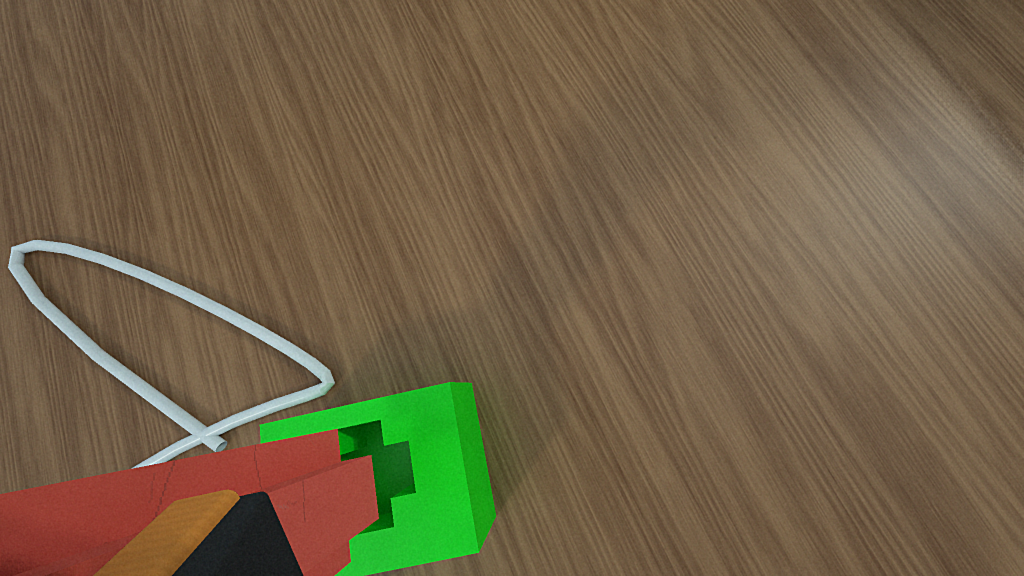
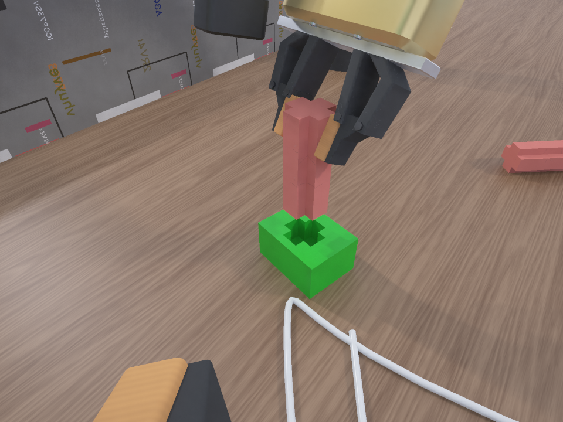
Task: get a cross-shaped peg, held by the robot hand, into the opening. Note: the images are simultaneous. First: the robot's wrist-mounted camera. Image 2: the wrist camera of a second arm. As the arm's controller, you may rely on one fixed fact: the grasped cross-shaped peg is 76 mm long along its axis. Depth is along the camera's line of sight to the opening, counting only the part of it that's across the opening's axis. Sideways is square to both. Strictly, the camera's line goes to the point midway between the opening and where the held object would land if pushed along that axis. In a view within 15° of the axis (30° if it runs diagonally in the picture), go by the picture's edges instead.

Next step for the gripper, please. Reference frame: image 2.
It's lined up and straight, so slide it straight in.
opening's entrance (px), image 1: [363, 476]
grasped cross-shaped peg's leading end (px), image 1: [315, 498]
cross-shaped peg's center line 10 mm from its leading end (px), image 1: [290, 510]
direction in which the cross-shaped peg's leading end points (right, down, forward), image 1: [0.11, 0.23, 0.97]
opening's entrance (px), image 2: [304, 231]
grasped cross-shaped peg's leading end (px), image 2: [305, 206]
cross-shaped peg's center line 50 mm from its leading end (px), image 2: [308, 146]
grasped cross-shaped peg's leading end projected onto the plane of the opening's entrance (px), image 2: [304, 231]
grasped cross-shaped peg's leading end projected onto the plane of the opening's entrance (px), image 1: [363, 476]
